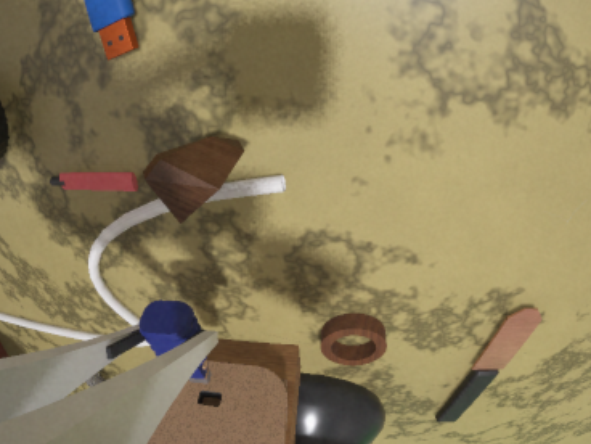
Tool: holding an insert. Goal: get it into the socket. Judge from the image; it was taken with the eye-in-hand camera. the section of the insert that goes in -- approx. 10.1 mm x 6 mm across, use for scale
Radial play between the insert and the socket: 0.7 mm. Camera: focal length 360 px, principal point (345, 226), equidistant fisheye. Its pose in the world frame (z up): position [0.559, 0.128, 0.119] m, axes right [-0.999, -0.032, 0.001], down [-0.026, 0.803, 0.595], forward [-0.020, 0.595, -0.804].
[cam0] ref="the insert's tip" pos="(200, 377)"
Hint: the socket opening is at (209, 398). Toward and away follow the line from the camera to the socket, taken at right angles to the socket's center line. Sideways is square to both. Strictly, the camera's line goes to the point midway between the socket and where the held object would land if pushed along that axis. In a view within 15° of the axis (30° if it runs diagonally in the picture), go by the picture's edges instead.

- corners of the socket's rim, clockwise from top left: (200, 390), (221, 393), (218, 406), (197, 403)
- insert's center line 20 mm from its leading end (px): (186, 355)
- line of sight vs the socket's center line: 30°
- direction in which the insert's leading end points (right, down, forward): [0.00, 0.78, 0.62]
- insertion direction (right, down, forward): [-0.05, 0.80, 0.59]
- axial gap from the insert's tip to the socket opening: 18.3 mm
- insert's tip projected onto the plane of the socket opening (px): (210, 395)

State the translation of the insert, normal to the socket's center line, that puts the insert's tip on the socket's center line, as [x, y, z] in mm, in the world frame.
[-0.1, 0.0, 2.0]

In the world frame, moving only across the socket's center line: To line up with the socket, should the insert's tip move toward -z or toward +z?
+z

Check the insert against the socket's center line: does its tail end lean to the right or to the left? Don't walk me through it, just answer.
left

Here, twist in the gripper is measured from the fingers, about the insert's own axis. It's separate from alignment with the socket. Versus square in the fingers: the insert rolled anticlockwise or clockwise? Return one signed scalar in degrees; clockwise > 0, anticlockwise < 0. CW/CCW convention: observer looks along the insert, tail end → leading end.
-2

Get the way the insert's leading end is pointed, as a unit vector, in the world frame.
[-0.03, 1.00, -0.03]
